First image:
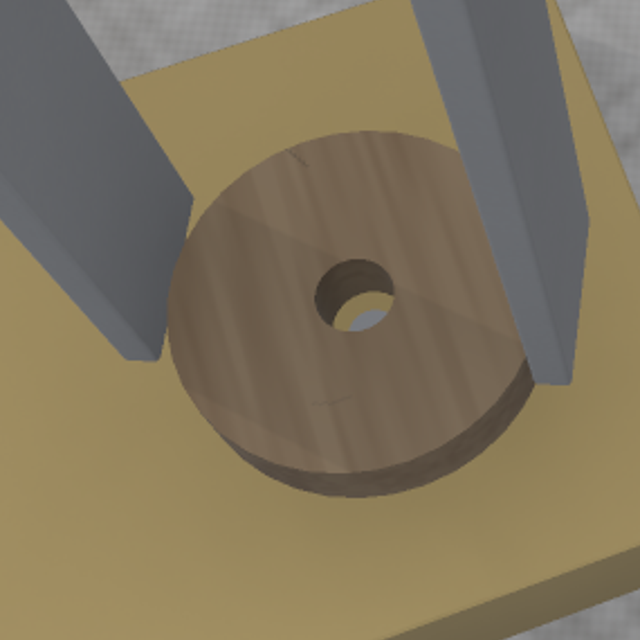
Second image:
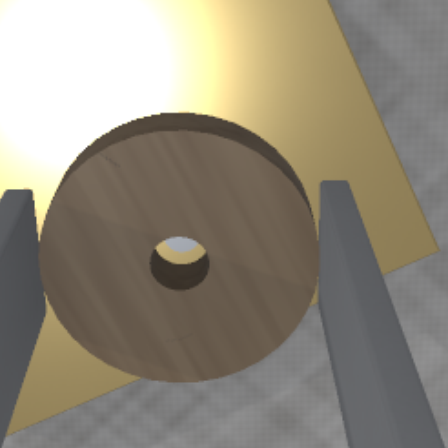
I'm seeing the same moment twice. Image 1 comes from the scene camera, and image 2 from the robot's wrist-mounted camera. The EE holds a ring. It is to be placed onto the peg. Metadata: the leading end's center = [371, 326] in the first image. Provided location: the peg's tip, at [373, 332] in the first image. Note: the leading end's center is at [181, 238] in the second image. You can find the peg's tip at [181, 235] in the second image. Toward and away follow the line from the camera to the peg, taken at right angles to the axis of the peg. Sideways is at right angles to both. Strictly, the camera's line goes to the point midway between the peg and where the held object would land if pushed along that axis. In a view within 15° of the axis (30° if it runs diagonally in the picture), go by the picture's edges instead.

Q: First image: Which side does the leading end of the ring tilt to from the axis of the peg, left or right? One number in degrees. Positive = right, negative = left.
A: 0.0

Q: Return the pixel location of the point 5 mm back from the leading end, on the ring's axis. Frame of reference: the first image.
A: [362, 309]

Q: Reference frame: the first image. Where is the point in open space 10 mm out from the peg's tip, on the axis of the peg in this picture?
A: [355, 298]

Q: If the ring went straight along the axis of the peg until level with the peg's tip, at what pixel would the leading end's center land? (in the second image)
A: [181, 234]

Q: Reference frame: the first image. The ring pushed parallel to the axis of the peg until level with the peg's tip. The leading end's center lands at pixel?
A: [373, 331]

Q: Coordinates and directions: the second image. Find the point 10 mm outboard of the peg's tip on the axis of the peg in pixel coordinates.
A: [179, 262]

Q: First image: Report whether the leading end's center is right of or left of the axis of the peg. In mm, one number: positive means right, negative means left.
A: +0.1

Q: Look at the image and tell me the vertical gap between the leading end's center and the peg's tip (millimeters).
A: 1.6

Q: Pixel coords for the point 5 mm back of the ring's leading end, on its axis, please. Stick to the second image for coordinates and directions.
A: [180, 252]
